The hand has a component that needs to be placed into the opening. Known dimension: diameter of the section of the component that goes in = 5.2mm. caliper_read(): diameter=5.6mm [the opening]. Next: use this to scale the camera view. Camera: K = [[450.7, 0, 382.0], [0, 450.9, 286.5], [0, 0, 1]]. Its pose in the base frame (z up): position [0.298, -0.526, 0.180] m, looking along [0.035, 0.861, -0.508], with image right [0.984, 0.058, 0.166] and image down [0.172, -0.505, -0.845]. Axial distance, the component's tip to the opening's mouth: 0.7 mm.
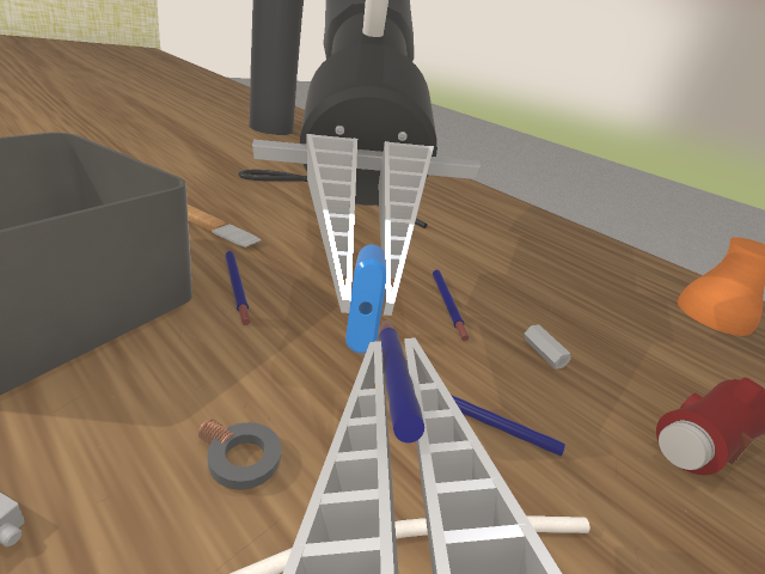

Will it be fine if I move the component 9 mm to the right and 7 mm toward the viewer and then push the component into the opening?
No. That move goes the wrong way. Tilt the component's rear end 2° to the left and 8° away from the viewer, pivoting on its tip. Shift the component 9 mm to the left and 7 mm toward the viewer. Then guide it straight in.

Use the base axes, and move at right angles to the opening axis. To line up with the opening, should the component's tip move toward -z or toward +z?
+z

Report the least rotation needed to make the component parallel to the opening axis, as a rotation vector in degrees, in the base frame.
[9, 0, -1]

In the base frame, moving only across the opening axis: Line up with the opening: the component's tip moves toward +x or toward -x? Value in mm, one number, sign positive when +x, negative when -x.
-10

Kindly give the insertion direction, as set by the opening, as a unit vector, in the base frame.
[-0.02, 0.98, -0.22]

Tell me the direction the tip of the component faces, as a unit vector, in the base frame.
[-0.04, 0.93, -0.36]
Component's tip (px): [386, 326]
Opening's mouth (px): [365, 308]
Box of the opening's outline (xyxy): [359, 302, 372, 315]
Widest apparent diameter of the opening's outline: 14 px
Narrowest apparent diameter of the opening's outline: 13 px
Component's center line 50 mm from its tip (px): [395, 368]
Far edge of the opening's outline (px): [365, 315]
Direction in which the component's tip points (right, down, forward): [-0.05, -0.17, 0.98]
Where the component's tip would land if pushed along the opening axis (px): [386, 325]
